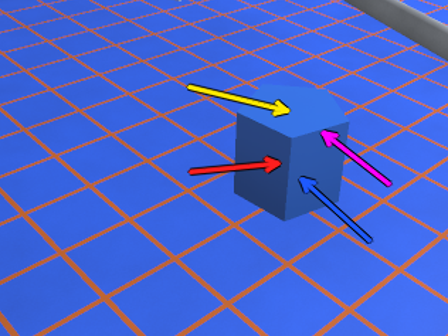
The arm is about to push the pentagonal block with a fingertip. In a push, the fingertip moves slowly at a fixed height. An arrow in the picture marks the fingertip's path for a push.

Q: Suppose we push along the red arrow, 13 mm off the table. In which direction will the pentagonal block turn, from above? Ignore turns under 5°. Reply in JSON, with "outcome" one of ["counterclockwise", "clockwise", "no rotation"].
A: {"outcome": "no rotation"}
